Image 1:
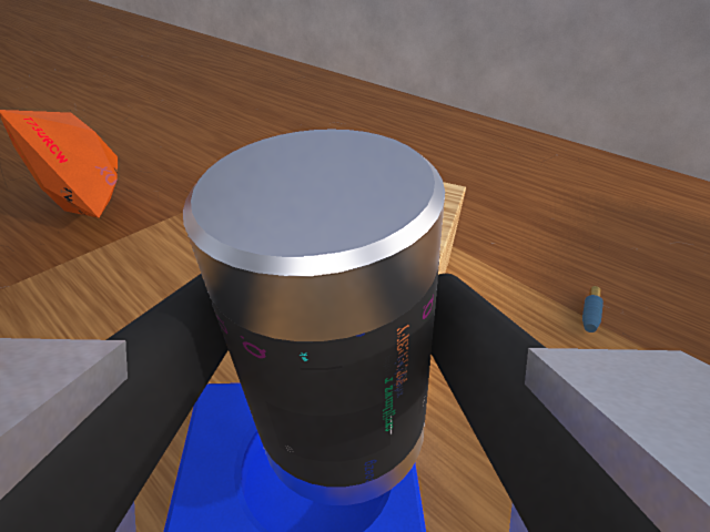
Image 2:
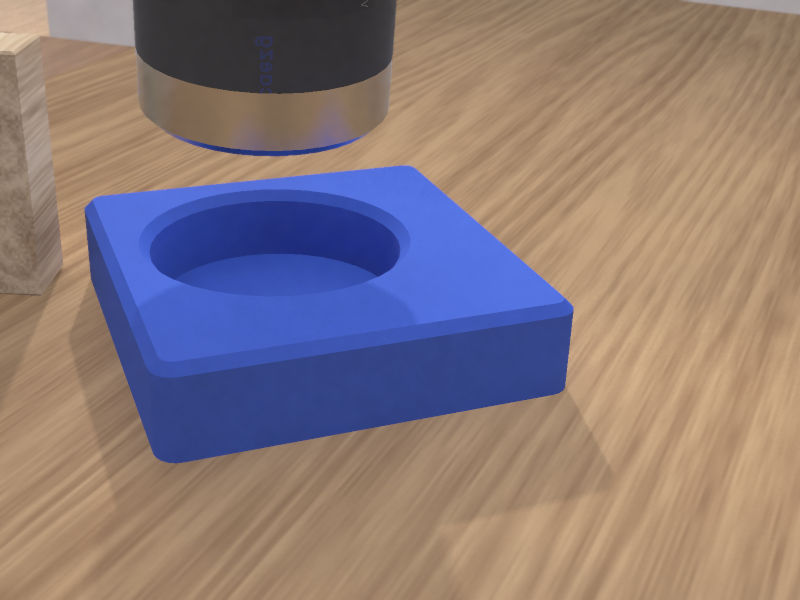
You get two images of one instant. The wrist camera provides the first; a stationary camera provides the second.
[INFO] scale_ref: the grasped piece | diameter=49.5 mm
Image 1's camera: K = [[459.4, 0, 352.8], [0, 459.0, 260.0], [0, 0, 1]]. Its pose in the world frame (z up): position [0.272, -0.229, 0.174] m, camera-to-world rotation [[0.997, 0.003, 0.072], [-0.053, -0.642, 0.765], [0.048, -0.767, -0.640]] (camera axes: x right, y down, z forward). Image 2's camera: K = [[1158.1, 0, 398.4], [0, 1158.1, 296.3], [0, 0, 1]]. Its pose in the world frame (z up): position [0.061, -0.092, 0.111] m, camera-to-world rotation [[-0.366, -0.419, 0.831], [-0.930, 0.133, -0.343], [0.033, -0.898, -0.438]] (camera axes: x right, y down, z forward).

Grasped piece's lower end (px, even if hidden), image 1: (343, 424)
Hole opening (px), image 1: (315, 461)
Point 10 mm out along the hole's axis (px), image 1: (315, 446)
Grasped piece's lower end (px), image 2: (265, 108)
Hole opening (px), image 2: (276, 237)
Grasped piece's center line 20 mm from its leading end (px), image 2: (266, 10)
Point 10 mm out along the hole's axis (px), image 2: (275, 191)
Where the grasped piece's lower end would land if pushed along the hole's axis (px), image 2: (267, 220)
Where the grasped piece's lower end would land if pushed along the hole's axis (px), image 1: (341, 462)

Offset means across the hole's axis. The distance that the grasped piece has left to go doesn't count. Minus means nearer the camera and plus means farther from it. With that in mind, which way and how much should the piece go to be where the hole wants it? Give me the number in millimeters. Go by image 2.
-8.8 mm

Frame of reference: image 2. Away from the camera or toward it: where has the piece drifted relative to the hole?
Away from it

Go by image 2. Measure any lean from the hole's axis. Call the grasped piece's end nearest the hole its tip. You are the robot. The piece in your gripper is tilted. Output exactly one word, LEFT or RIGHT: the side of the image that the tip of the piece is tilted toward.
LEFT

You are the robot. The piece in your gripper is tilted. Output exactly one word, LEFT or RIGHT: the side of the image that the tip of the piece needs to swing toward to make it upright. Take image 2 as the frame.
RIGHT

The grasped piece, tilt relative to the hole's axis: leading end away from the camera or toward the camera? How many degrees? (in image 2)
Away, 6°

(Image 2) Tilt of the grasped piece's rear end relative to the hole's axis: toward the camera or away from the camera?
Toward

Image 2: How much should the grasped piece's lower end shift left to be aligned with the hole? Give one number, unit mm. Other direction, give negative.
-1.8

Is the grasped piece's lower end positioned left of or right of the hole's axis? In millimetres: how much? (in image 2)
Left, 1.8 mm
